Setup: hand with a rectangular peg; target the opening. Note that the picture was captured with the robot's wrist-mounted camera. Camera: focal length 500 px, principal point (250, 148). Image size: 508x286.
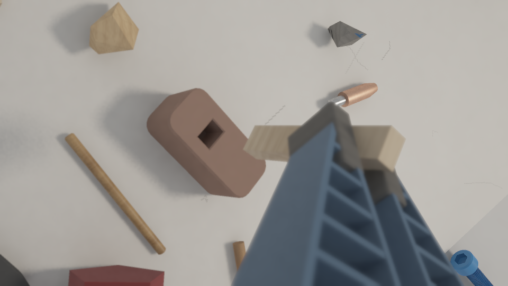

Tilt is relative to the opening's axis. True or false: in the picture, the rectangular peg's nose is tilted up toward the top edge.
True
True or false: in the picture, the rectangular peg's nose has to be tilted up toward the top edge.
False
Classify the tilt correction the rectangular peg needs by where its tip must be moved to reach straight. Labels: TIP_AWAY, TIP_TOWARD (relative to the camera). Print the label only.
TIP_AWAY
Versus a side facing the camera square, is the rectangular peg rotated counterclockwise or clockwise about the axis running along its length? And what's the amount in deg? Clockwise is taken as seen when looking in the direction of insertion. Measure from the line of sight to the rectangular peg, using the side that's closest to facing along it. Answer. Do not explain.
28.0° clockwise
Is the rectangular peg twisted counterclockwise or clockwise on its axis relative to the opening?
counterclockwise
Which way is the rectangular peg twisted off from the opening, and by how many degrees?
Counterclockwise, 13.9°
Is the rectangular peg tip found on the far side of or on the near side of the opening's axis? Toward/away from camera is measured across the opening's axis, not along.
near side
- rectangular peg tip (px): (255, 142)
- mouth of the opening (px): (211, 134)
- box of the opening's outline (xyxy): [197, 119, 224, 149]
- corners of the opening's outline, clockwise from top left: (212, 119), (224, 131), (209, 149), (197, 136)
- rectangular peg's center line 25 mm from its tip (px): (304, 144)
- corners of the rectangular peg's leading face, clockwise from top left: (254, 125), (268, 135), (256, 159), (243, 149)
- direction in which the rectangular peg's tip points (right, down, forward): [-0.59, -0.04, 0.81]
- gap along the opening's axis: 43.1 mm
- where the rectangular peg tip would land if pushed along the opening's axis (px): (199, 145)
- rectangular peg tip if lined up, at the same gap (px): (268, 128)
